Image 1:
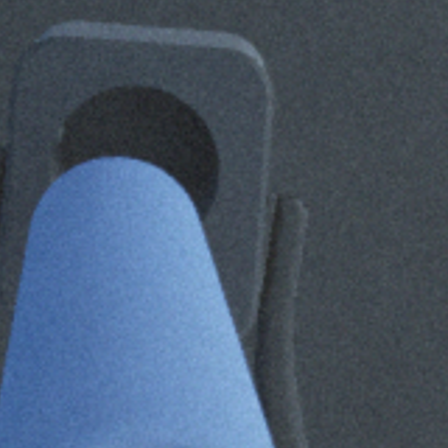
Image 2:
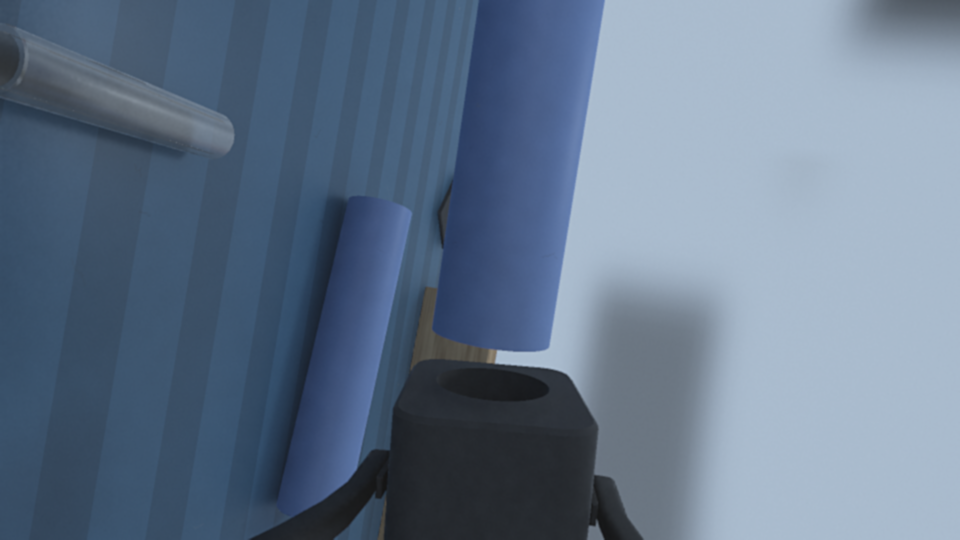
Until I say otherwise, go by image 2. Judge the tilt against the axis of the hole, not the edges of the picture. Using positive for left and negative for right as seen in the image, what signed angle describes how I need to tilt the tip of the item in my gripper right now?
-4°
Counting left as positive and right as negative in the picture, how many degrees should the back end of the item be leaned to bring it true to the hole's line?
4°
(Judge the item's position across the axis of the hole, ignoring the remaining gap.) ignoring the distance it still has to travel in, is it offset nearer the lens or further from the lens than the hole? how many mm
nearer the lens, 8.7 mm
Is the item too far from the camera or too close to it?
Too close to the camera, by 8.7 mm.
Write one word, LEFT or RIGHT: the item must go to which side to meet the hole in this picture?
RIGHT
